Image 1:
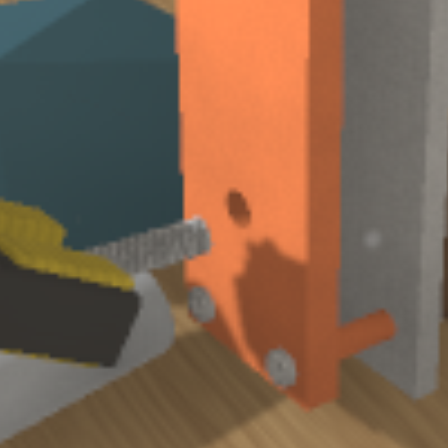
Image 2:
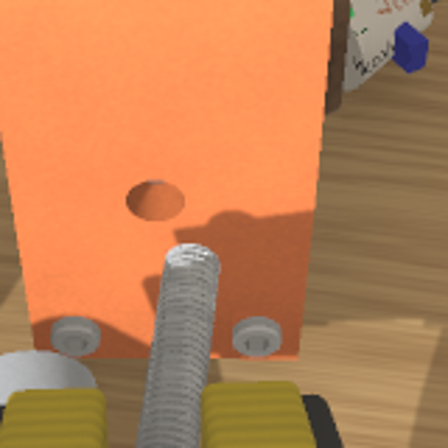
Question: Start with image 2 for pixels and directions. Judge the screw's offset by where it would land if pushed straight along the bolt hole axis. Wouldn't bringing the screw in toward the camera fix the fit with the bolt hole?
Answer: No
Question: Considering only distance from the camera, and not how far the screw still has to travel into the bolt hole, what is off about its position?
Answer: It is too close to the camera
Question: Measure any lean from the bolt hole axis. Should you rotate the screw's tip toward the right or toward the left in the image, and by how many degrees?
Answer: Toward the left, 6°
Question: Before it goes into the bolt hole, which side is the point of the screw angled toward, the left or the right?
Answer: It's angled toward the right.
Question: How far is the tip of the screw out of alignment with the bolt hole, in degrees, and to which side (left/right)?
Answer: 6 degrees, right
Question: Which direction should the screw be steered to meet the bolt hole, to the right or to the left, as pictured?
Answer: It should be steered to the left.
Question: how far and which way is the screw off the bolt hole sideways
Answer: 4.0 mm right
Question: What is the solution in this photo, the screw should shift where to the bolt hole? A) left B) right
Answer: A
